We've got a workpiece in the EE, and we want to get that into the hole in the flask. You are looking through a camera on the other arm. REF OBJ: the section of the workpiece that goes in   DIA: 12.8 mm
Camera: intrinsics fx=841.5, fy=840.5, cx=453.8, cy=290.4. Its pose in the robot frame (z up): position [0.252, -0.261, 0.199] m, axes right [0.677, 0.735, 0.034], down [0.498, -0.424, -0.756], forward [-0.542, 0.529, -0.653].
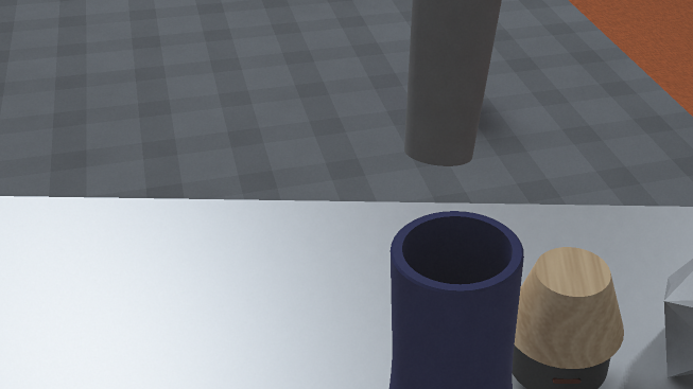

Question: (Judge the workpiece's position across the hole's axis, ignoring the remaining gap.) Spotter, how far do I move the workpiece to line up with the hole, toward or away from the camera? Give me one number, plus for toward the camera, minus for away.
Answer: -9.9 mm
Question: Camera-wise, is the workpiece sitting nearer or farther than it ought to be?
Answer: nearer
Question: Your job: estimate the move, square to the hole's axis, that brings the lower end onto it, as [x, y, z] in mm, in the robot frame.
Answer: [-4.7, 9.4, 0.0]
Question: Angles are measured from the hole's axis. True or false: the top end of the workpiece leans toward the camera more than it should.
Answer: False
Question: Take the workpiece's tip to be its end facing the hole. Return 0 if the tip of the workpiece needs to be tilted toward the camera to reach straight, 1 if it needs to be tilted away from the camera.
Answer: 1
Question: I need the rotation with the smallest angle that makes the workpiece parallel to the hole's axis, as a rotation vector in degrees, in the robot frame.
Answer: [11, 4, 0]
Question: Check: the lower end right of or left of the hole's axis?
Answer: left
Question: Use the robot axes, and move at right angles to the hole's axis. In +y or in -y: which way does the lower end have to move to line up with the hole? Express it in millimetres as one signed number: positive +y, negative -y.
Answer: 9.4
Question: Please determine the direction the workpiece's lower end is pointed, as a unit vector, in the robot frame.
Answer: [0.07, -0.19, -0.98]
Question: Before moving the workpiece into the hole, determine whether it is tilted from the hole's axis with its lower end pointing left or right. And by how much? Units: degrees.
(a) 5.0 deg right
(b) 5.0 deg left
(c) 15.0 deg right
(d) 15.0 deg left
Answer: b
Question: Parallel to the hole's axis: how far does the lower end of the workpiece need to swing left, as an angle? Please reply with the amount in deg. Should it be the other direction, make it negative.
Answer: -5.0
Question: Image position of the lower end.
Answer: x=438, y=152
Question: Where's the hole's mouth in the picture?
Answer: x=457, y=248
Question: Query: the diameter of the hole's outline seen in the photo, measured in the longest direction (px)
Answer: 110 px
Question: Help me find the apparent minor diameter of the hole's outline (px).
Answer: 67 px
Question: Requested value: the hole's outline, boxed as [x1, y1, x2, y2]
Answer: [402, 216, 512, 284]
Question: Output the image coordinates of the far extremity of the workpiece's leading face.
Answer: x=438, y=140
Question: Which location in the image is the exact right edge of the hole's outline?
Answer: x=512, y=250
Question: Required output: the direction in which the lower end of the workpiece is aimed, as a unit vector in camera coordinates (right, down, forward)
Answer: [-0.12, 0.86, 0.50]
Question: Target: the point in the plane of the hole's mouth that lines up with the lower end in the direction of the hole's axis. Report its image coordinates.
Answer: x=435, y=283
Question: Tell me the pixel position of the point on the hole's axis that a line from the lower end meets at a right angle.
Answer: x=463, y=120
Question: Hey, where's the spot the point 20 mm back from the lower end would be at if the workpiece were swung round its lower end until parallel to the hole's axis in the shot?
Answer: x=441, y=23
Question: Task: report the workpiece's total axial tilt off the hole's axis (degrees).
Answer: 11.7 deg
